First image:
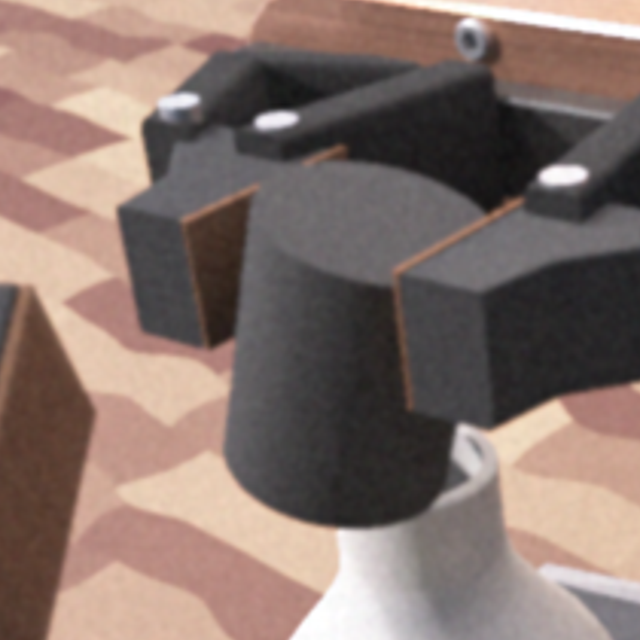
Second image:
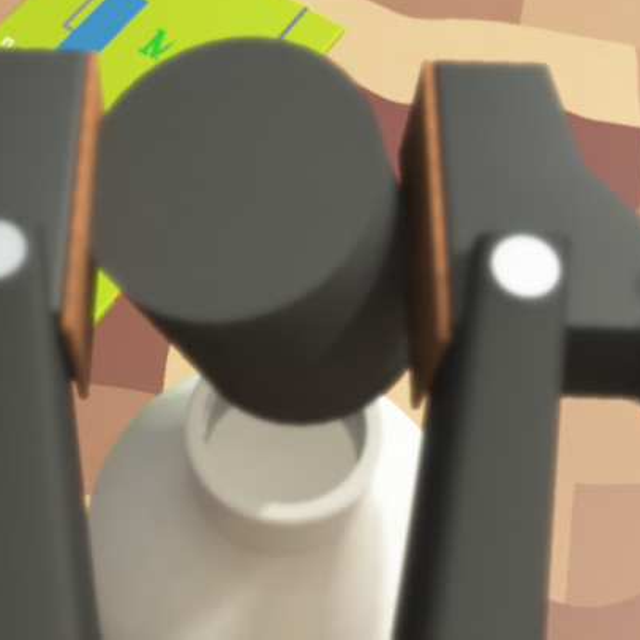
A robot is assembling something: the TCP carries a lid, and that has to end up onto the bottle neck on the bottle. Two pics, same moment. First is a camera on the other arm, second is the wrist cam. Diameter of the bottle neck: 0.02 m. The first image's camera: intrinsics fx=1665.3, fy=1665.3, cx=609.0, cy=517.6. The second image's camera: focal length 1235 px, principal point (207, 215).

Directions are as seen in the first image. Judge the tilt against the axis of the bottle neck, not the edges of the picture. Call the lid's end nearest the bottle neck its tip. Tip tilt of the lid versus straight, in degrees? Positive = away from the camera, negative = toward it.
+6°

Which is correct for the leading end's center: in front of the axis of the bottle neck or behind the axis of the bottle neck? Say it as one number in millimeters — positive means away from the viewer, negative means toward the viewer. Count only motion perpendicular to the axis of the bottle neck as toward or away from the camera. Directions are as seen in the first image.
-6

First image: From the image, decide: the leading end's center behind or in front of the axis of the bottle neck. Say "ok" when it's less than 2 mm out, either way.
in front

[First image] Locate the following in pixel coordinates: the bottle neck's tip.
(413, 462)

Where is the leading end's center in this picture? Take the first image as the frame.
(336, 461)

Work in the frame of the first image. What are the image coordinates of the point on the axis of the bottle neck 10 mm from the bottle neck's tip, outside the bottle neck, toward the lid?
(402, 388)

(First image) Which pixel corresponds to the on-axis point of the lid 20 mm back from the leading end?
(361, 309)

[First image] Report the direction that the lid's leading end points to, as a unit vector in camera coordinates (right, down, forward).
[-0.23, 0.78, 0.59]

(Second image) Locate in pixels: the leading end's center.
(305, 305)

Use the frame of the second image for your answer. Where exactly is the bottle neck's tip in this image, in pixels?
(284, 424)

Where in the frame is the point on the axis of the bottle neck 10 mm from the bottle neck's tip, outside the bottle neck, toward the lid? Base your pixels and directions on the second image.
(289, 383)

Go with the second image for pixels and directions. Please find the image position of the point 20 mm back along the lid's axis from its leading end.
(257, 225)

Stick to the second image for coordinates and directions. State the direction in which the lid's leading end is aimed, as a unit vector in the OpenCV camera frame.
[0.27, 0.41, 0.87]

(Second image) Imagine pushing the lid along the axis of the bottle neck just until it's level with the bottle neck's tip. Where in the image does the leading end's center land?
(302, 329)

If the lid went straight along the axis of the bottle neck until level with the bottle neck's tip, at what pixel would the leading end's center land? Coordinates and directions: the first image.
(343, 502)
